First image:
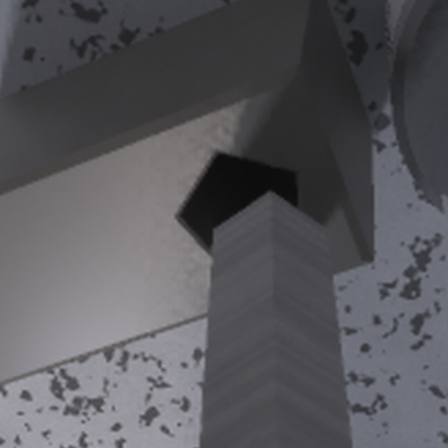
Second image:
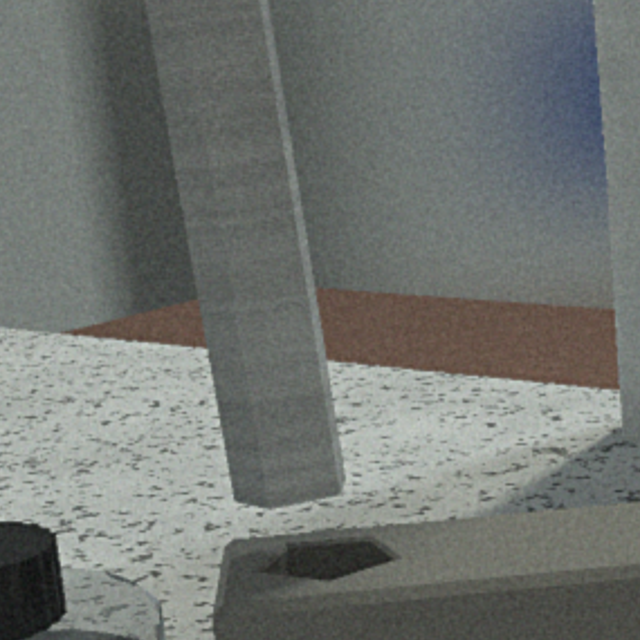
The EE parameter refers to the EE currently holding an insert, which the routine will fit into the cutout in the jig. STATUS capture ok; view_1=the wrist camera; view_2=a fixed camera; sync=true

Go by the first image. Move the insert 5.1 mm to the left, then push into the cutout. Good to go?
Not yet. Swing the insert's tail end 5° to the left, pivoting on its tip. Turn it 23° anticlockwise, as seen from its tail end. Then make that move, and slide it straight in.
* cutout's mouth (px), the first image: (244, 214)
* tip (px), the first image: (270, 246)
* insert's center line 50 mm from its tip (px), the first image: (274, 435)
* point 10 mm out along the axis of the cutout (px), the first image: (238, 240)
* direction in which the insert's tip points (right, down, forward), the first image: [0.00, -0.61, 0.79]
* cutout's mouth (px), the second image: (328, 557)
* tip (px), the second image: (294, 494)
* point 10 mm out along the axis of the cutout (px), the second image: (322, 496)
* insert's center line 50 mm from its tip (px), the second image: (240, 173)
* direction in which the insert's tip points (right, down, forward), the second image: [0.12, 0.96, 0.24]
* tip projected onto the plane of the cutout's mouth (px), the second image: (301, 554)
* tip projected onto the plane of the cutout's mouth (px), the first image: (274, 220)

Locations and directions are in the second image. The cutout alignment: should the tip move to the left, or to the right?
right

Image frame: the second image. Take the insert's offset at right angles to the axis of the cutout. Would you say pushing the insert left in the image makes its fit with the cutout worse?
Yes
